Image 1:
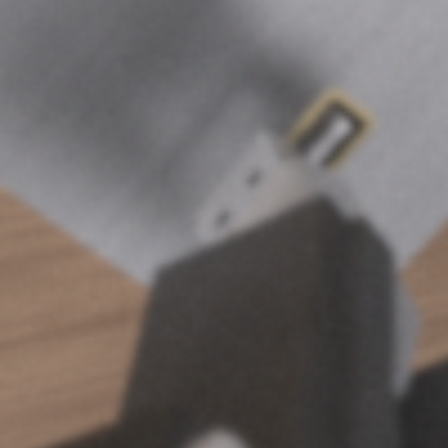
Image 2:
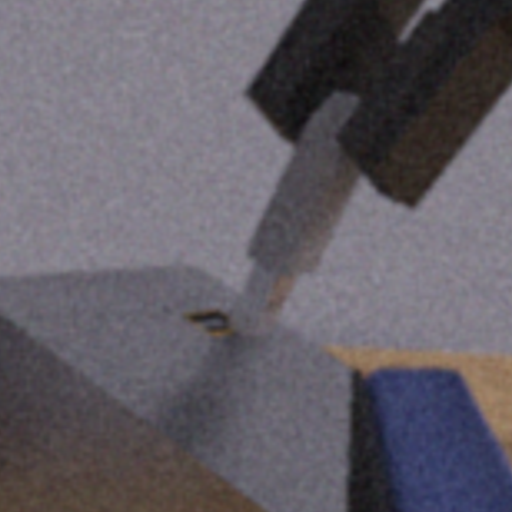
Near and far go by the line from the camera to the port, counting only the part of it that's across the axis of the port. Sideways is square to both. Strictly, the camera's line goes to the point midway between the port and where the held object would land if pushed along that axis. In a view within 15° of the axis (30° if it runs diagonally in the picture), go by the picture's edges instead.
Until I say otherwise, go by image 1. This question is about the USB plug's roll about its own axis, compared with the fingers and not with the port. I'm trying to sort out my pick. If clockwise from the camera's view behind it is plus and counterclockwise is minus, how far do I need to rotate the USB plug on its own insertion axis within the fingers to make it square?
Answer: 19°

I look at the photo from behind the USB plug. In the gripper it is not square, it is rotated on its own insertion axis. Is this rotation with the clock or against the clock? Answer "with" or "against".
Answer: against

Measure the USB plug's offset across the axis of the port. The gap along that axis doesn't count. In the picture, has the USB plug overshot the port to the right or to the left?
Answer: It has overshot to the left.

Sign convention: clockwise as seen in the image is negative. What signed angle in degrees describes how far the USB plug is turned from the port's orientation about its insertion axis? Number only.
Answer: 5

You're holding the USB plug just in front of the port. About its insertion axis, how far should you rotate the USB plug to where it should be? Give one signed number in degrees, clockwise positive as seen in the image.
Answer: +5°
